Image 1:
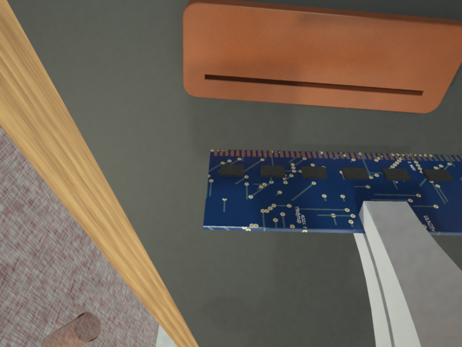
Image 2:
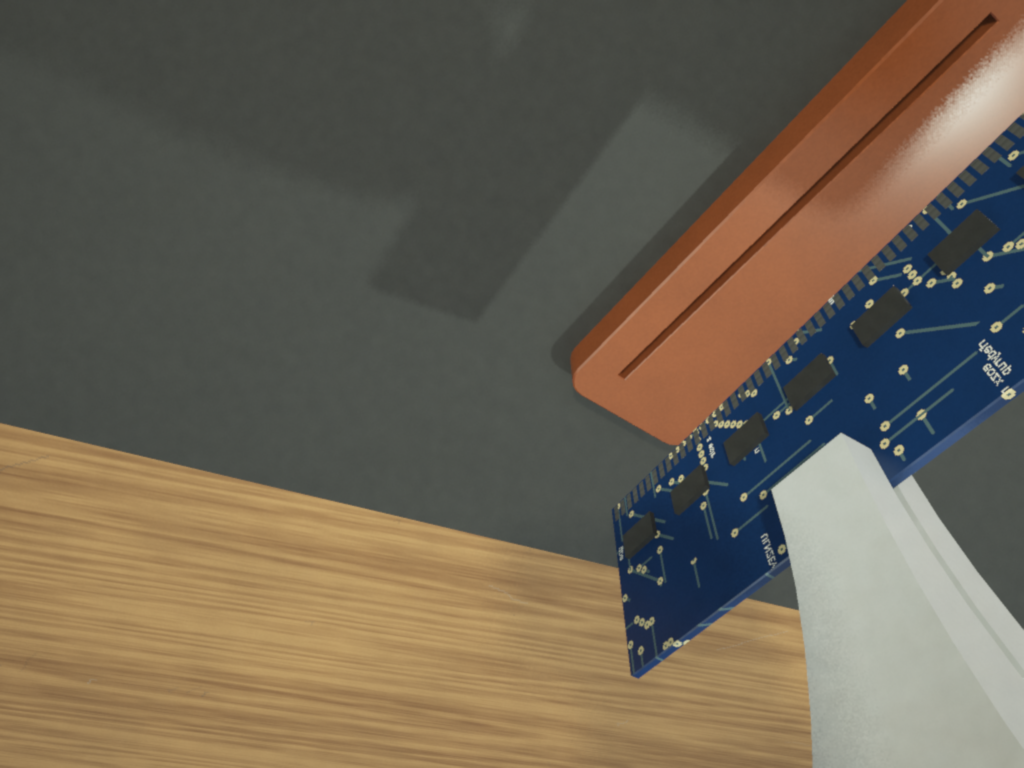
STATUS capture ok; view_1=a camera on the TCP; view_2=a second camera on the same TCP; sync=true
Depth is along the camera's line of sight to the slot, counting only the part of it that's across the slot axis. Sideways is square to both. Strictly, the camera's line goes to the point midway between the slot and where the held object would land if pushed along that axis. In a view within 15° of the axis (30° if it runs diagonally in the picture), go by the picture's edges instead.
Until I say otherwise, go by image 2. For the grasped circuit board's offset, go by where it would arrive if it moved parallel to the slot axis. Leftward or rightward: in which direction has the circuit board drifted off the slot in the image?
Leftward
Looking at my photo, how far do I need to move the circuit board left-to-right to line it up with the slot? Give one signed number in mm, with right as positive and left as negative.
+6.8 mm
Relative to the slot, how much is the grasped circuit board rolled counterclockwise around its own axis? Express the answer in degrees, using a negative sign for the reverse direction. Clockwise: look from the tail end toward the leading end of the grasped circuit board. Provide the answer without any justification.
4
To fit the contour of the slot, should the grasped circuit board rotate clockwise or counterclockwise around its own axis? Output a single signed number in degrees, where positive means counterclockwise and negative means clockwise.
-4
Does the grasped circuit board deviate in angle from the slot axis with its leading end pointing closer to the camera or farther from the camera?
farther
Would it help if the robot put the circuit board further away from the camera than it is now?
Yes
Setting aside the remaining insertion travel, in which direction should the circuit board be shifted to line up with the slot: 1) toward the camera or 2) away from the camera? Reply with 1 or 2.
2
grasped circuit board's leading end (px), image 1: (344, 153)
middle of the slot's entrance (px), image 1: (316, 85)
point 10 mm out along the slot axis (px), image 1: (320, 95)
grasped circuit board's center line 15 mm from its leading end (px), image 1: (355, 181)
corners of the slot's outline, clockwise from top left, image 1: (209, 74), (420, 90), (418, 95), (209, 79)
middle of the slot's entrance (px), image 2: (777, 226)
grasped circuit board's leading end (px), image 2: (793, 338)
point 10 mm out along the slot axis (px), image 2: (791, 250)
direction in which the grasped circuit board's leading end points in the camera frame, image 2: [0.02, -0.61, 0.79]
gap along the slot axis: 41.2 mm
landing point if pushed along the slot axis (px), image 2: (736, 223)
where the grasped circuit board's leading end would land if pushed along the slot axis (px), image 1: (321, 101)
